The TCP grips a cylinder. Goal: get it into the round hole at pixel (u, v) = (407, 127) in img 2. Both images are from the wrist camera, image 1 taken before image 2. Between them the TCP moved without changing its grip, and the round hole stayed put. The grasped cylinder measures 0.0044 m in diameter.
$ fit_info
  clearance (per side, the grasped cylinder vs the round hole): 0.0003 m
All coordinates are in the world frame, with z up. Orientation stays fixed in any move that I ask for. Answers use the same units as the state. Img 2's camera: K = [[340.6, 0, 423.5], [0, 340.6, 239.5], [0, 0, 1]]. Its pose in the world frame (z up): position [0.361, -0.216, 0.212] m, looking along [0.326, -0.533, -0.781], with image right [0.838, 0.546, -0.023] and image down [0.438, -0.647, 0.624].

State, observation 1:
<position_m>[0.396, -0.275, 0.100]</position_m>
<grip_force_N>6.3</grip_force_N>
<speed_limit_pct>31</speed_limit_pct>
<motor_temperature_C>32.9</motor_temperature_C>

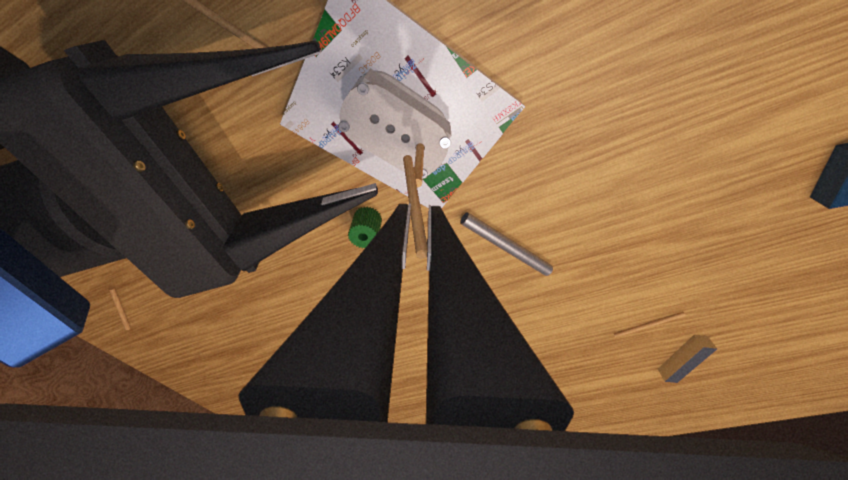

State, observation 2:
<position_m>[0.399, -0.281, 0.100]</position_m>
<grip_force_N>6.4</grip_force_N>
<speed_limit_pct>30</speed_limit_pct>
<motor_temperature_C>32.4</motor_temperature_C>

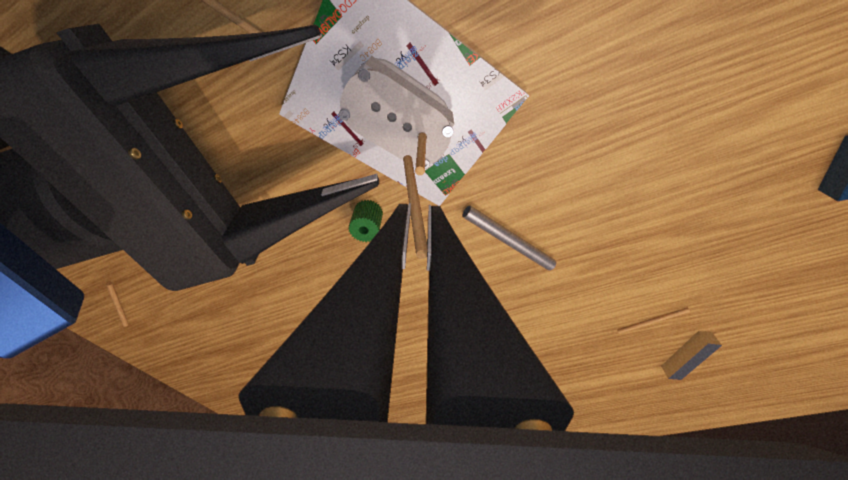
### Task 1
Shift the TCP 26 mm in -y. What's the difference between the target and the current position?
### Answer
[0.000, -0.026, 0.000]
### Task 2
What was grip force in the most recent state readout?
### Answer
6.4 N
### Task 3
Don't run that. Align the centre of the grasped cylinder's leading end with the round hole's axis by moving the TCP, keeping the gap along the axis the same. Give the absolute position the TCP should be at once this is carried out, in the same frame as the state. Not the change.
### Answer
[0.395, -0.277, 0.100]
